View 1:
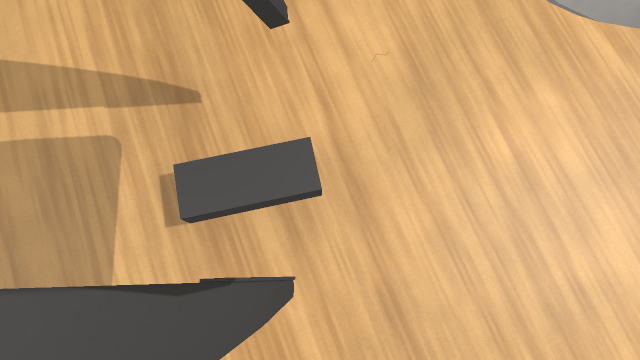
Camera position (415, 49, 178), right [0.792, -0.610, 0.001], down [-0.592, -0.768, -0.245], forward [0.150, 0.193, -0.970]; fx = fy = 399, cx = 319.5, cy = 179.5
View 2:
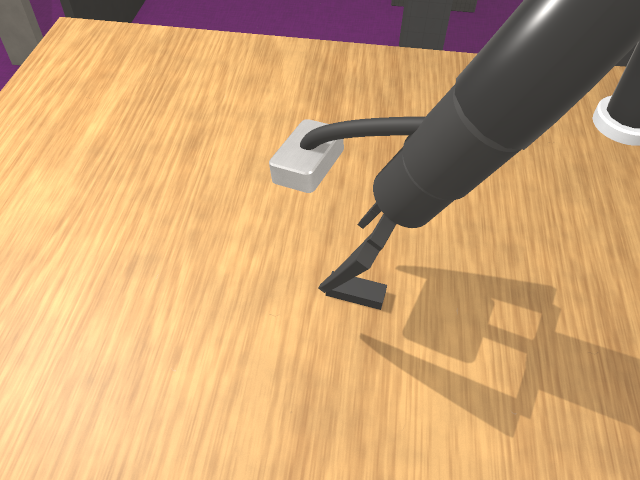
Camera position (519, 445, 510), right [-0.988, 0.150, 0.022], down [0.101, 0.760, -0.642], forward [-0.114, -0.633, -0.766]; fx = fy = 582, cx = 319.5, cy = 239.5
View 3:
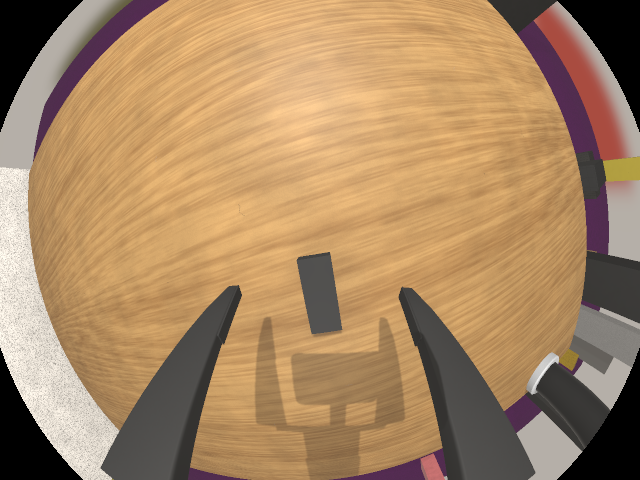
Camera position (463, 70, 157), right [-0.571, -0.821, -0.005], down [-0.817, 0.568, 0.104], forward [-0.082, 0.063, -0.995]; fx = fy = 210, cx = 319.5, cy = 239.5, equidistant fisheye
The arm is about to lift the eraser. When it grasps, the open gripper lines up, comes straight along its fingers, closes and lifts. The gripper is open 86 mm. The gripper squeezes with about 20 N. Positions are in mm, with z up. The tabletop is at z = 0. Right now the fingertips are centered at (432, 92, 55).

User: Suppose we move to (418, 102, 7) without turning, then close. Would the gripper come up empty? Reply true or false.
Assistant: false

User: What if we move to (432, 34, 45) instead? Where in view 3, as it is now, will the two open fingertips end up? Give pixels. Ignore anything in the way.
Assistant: (327, 227) and (462, 231)

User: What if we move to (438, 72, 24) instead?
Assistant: (273, 251) and (402, 252)

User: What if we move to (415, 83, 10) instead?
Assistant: (284, 281) and (398, 281)

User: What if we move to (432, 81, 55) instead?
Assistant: (254, 280) and (414, 280)
